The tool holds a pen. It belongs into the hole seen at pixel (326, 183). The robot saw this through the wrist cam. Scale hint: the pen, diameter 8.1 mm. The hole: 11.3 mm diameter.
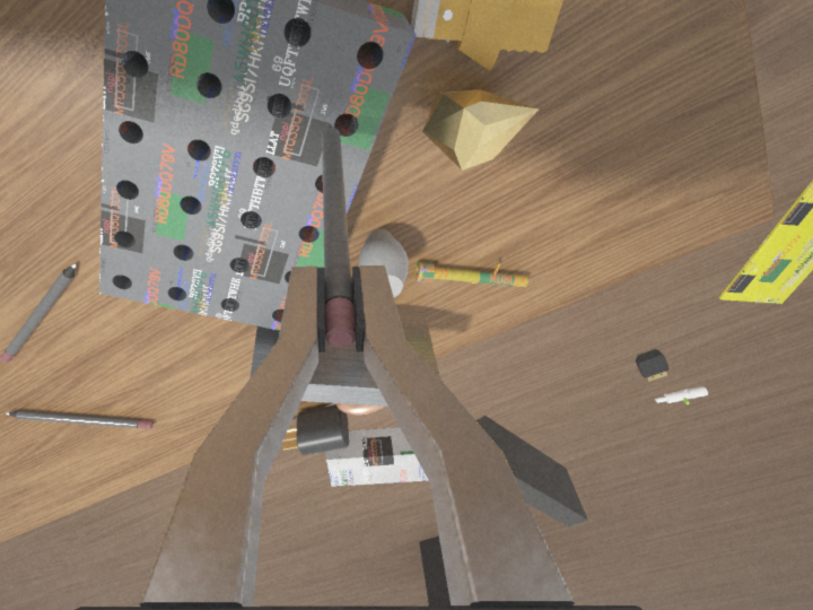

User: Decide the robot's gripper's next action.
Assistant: Swing the pen's rear end 3 degrees towards the camera, pivoting on its leading end. Shift the pen 3.1 mm left and 32.6 mm away from the camera. Then slide it straight in.
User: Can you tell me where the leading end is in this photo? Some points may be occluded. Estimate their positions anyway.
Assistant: (330, 125)
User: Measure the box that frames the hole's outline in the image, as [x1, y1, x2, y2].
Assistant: [315, 173, 337, 193]
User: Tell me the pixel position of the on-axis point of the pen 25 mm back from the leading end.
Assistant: (331, 152)
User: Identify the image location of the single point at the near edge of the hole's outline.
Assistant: (325, 173)
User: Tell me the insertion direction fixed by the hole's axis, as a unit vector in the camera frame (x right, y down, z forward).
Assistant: [0.00, -0.62, 0.78]
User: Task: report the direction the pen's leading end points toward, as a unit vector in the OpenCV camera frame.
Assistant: [0.00, -0.66, 0.75]
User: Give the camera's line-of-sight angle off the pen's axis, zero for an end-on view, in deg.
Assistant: 25
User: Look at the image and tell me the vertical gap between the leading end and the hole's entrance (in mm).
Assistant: 5.2
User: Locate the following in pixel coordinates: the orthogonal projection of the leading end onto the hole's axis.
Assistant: (326, 188)
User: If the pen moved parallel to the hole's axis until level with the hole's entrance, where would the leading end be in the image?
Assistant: (330, 121)
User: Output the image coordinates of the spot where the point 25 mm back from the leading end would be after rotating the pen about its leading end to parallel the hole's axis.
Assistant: (331, 149)
